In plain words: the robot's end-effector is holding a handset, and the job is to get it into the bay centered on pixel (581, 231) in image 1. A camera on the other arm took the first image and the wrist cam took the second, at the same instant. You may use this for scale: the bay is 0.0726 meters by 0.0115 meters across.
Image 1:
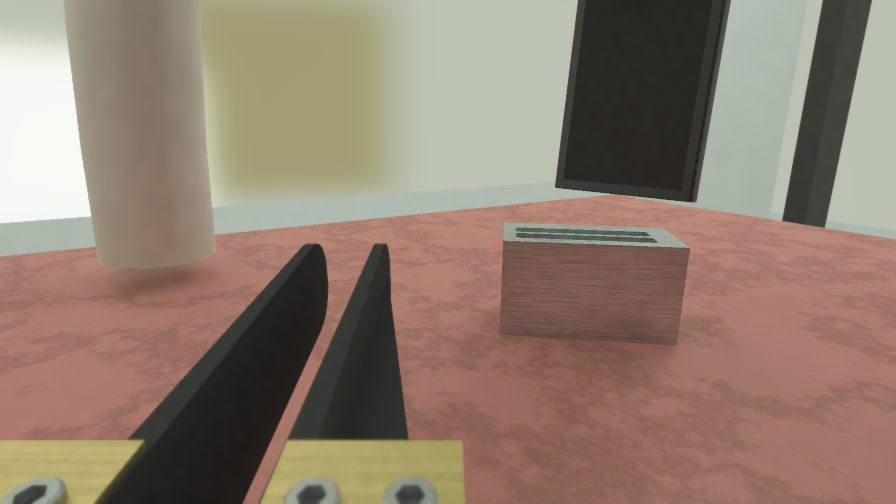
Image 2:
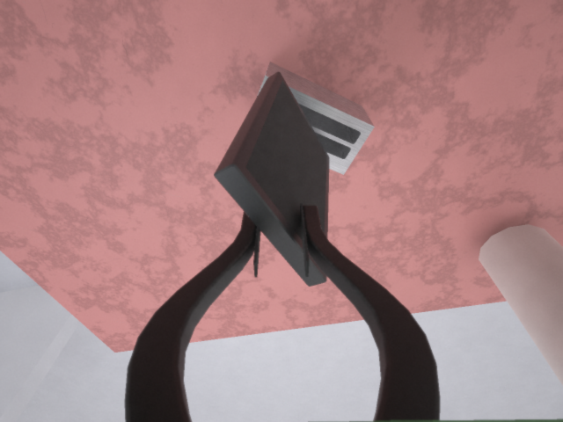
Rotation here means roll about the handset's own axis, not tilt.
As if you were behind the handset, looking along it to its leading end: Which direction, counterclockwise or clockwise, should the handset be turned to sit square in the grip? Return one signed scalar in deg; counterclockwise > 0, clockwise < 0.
-32
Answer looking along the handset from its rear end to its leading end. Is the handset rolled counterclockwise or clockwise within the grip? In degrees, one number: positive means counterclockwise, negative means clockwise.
32
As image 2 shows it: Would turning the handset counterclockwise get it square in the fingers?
no
